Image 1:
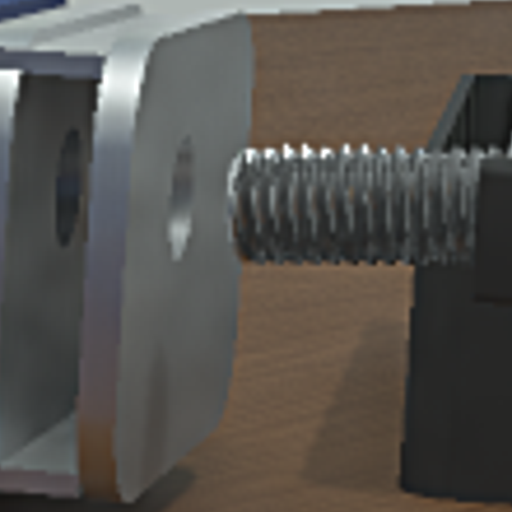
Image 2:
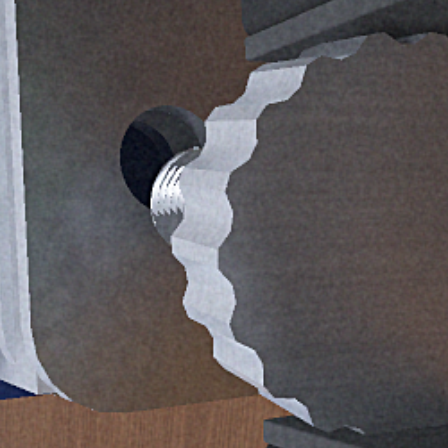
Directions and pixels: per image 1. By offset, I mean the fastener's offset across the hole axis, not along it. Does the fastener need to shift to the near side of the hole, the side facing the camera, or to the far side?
far
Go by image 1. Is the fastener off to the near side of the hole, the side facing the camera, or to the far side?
near
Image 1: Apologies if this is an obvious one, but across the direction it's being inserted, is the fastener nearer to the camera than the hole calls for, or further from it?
nearer
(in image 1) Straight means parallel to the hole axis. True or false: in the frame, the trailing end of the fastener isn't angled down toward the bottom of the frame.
True
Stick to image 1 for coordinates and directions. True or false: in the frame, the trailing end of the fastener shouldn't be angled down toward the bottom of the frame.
False
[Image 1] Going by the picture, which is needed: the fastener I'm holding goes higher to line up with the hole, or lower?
higher
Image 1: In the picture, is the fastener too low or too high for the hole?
It's too low in the picture.
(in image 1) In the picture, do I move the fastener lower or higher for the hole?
Move it higher in the picture.
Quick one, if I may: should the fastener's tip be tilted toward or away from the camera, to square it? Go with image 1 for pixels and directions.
Toward
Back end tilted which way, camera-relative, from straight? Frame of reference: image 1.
Toward the camera.
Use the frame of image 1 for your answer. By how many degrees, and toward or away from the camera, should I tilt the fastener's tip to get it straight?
8 degrees, toward the camera.
